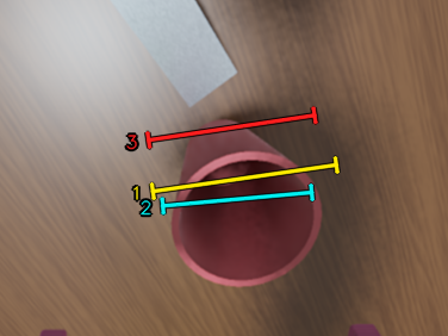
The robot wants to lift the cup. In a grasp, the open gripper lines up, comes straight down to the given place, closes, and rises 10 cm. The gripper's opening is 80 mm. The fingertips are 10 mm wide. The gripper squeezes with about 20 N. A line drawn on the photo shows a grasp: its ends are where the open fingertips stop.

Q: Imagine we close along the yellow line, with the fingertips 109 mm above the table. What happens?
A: The fingers miss it, and close on air.
